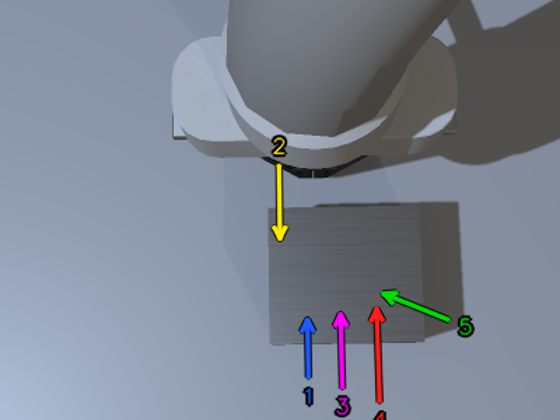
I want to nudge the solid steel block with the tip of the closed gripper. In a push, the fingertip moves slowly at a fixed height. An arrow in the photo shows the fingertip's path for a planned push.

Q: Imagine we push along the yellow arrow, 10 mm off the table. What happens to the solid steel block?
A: It slides, and turns counterclockwise by about 10° (seen from above).
